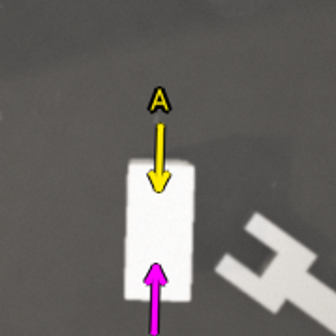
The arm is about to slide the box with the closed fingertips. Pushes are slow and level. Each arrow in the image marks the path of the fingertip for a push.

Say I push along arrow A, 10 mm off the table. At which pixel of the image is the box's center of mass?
(157, 224)

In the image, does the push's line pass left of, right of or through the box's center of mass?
Through it

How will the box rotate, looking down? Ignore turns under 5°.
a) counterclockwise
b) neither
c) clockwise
b
